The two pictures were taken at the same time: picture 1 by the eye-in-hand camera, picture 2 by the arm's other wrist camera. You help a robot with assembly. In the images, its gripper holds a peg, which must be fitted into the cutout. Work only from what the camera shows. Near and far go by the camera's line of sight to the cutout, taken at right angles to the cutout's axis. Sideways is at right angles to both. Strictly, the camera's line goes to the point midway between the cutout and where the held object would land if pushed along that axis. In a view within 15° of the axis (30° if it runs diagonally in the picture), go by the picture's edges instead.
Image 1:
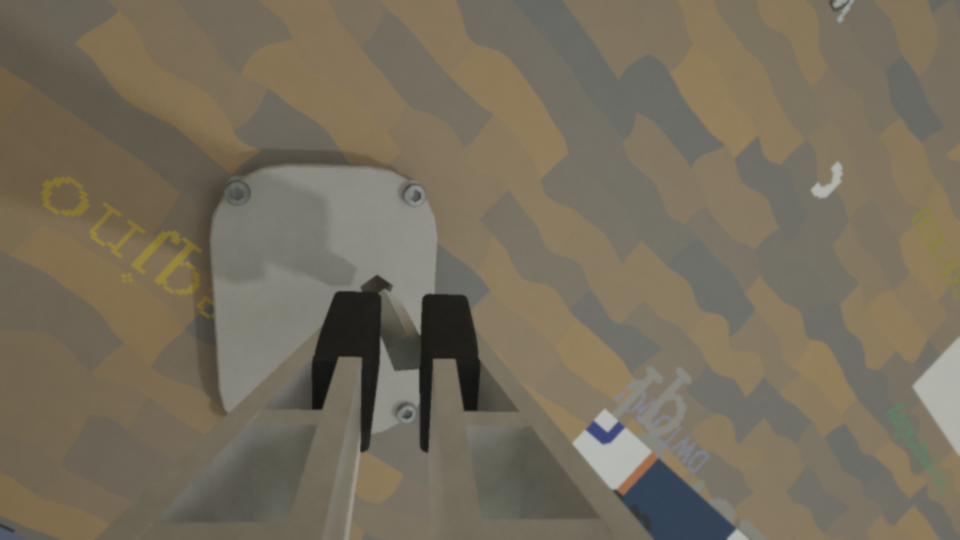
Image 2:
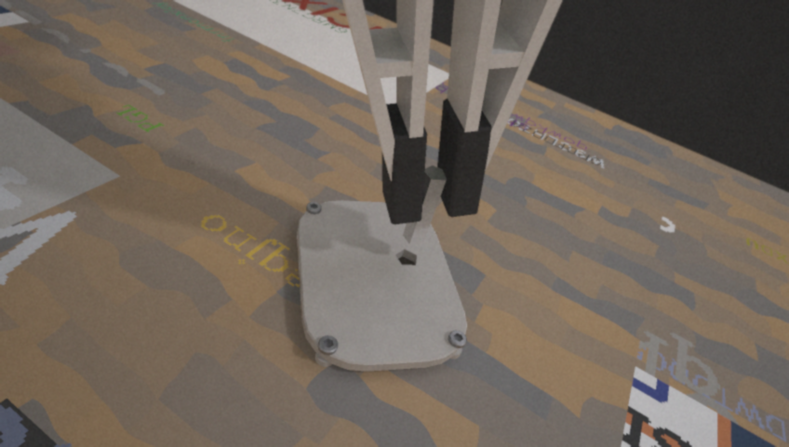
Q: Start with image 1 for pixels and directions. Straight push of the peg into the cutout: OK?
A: Yes. It's lined up and straight, so guide it straight in.
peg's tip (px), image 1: (383, 304)
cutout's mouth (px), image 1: (376, 290)
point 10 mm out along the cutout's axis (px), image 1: (384, 307)
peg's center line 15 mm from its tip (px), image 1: (397, 334)
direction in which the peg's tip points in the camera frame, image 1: [-0.30, -0.30, 0.91]
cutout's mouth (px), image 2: (406, 257)
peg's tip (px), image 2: (414, 237)
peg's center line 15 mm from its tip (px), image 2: (427, 199)
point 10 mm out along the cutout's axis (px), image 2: (414, 234)
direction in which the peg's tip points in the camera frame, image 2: [-0.21, 0.73, 0.65]
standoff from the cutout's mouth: 9 mm
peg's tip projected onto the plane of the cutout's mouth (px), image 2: (407, 257)
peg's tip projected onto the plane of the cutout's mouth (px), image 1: (377, 291)
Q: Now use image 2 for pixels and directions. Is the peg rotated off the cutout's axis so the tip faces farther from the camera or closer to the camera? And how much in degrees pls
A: 0°
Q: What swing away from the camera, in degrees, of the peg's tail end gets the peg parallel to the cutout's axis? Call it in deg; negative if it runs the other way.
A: 0
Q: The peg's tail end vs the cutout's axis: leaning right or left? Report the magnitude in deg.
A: 0°
